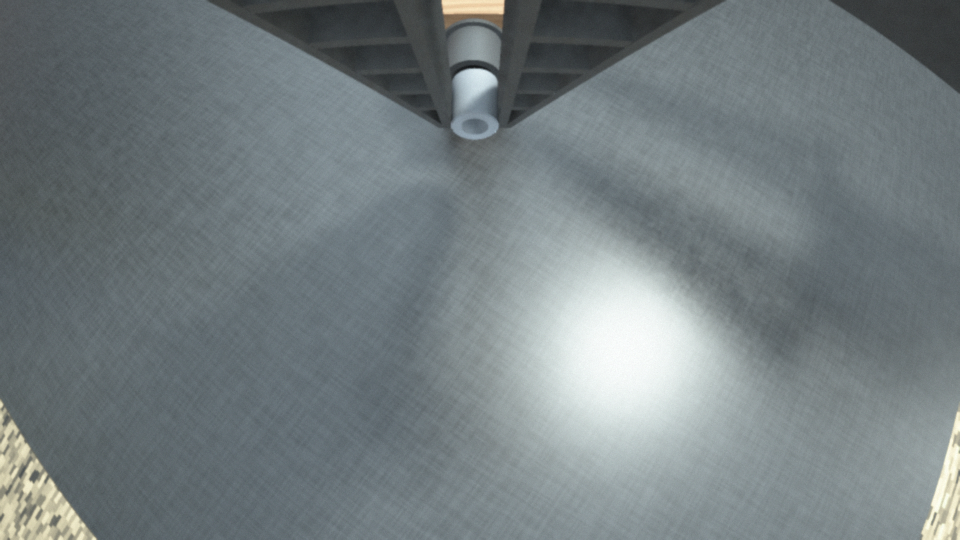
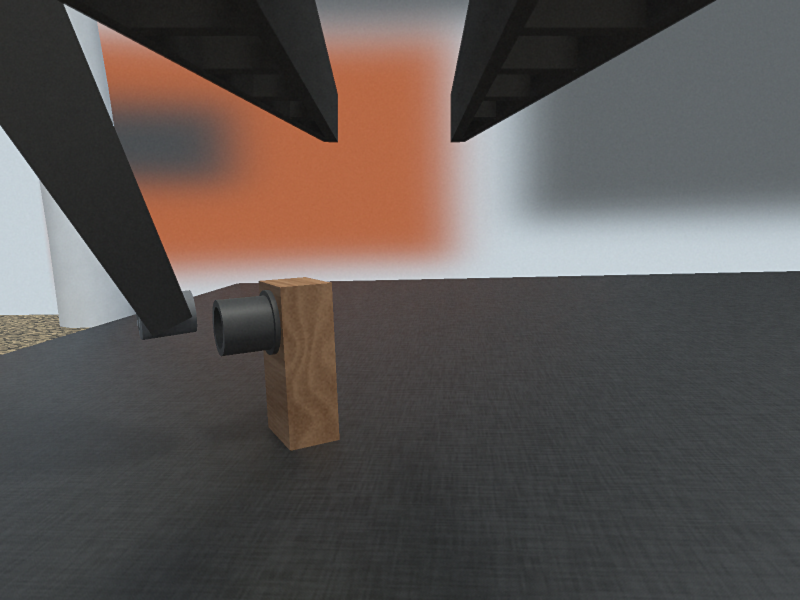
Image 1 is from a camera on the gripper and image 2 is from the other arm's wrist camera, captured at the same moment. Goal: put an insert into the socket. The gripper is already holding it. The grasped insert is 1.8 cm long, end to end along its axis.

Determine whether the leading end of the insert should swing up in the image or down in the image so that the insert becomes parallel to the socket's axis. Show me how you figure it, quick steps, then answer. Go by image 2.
Leading end at (192, 311)
10 mm back along its center line: (162, 315)
If it were straight, that would be at (162, 314)
The difference has a component of 1.2 px down in the image
At about 2.91 px/mm, that's 1.2 / 2.91 = 0.4 mm
Its back end leans asin(0.4 / 10) = 2° that way, so its leading end points up in the image
Final answer: down
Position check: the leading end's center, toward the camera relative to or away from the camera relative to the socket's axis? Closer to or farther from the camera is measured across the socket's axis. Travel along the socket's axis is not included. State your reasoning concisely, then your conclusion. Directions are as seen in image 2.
Image 2: leading end at (192, 311), socket at (218, 328)
Image 1: leading end at (474, 83), socket at (473, 80)
Let g be the gap along the axis, d the offset away from image 2's camera, and s the offset downward in image 2
s ≈ -7.0 mm
In image 2 it looks 7.8 mm out along the axis: 0.98 g + 0.18 d = 7.8
In image 1 it looks 0.6 mm across the axis (right is positive): -0.98 d + 0.18 s = 0.6
Solving: g = 8.3 mm, d = -1.9 mm
Final answer: toward
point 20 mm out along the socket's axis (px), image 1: (472, 124)
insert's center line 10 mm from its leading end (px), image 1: (474, 107)
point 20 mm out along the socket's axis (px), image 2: (158, 334)
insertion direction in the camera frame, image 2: [0.88, -0.09, 0.47]
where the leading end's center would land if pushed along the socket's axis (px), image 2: (217, 308)
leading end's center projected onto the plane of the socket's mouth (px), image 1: (475, 65)
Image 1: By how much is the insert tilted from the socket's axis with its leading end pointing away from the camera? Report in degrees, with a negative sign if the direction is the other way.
-2
